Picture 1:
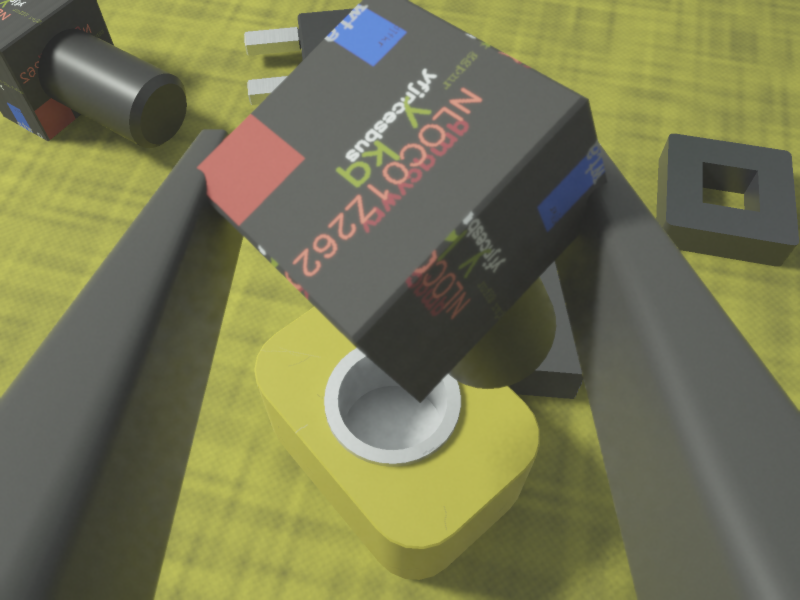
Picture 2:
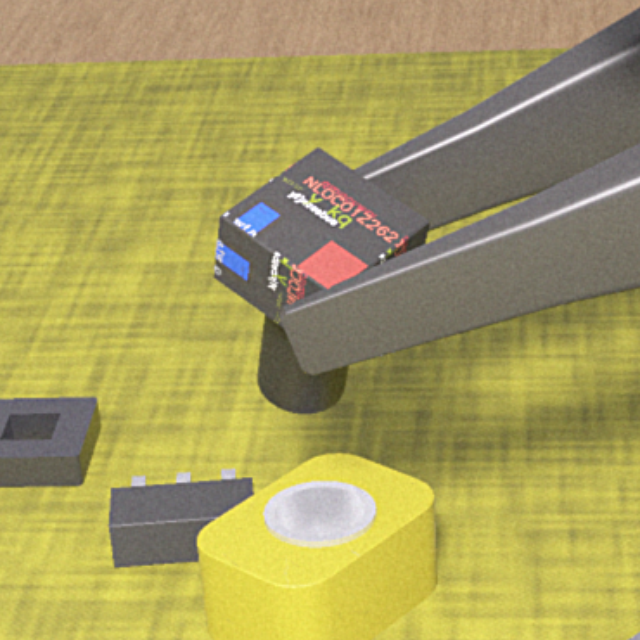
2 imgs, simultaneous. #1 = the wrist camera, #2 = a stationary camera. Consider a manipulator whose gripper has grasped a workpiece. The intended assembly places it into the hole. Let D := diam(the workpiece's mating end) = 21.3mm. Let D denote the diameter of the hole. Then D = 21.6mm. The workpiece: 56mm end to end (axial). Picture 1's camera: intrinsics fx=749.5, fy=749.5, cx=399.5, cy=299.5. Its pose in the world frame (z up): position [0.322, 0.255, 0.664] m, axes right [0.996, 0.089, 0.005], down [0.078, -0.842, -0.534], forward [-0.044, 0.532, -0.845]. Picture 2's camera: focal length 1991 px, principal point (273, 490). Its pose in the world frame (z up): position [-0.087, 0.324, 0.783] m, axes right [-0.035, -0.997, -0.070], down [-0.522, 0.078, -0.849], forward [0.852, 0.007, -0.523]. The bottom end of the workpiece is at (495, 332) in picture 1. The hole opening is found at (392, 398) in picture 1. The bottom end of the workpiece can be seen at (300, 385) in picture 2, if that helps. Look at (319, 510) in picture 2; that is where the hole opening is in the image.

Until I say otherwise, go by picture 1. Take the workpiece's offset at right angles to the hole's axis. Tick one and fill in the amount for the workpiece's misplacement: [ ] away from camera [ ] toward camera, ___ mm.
Away from camera, 2.9 mm
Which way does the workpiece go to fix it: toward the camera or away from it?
Toward the camera, 2.9 mm.
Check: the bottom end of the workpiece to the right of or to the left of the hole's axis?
right
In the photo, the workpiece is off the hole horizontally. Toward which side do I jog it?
The left side
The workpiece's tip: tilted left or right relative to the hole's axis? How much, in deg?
right, 20 deg
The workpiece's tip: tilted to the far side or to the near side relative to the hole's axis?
far side
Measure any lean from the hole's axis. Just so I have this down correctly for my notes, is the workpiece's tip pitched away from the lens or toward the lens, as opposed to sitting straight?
Away
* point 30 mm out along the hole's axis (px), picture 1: (391, 320)
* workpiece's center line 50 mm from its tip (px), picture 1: (386, 170)
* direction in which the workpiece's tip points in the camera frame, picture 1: [0.35, 0.40, 0.84]
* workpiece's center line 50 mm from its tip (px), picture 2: (322, 236)
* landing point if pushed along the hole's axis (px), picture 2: (306, 474)
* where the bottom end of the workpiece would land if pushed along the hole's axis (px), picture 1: (481, 394)
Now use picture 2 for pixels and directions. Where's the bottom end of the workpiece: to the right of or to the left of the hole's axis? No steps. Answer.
left
